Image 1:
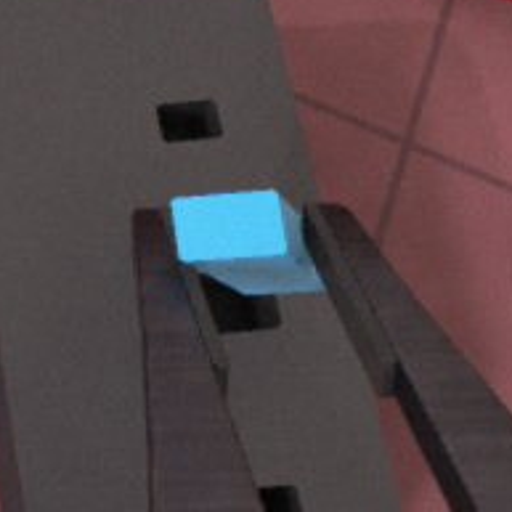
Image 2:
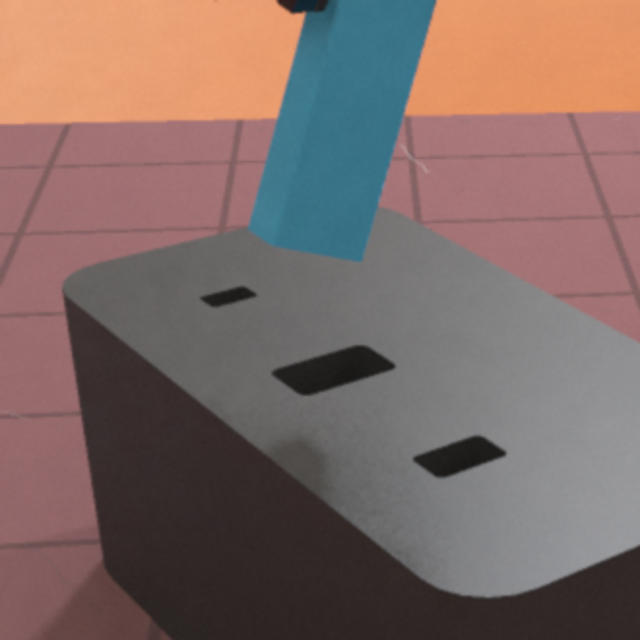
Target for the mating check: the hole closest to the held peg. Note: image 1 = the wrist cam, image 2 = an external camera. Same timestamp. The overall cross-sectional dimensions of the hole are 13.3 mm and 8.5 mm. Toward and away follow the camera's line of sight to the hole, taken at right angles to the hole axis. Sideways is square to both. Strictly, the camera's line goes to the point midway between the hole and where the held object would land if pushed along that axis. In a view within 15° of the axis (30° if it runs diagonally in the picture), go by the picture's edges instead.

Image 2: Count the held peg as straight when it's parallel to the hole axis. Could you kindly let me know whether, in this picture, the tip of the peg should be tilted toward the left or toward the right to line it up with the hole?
The tip should be tilted toward the right.
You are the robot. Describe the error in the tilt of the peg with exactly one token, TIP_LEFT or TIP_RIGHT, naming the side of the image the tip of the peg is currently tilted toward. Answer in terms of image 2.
TIP_LEFT
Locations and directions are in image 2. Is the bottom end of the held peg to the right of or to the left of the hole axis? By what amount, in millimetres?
2 mm left
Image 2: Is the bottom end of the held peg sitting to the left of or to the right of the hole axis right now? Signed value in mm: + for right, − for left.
-2
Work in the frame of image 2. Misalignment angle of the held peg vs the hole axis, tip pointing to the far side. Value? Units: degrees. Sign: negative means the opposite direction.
-11
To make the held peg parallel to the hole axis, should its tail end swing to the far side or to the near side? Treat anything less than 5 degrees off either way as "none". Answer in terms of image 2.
near side
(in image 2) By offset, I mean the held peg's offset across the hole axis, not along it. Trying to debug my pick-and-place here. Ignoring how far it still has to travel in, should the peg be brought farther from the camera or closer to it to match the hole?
Farther
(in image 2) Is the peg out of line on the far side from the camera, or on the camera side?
On the camera side, 4 mm.
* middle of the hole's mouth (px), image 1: (230, 301)
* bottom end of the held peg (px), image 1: (283, 265)
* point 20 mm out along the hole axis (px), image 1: (263, 282)
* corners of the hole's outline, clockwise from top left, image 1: (177, 275), (268, 266), (283, 328), (190, 336)
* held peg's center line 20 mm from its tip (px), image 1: (260, 249)
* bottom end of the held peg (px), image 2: (305, 245)
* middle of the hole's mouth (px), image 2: (334, 369)
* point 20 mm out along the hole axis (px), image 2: (323, 211)
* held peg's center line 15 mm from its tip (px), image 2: (341, 115)
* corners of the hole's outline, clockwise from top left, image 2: (266, 371), (363, 342), (400, 367), (303, 397)
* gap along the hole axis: 17 mm
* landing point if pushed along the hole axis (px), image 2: (315, 384)
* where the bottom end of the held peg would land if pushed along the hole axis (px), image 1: (252, 283)
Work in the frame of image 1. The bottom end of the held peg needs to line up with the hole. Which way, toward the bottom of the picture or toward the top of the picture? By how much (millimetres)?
1 mm down
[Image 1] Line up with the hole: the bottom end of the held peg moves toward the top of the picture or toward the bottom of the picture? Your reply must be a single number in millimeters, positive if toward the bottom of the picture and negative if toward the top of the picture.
1
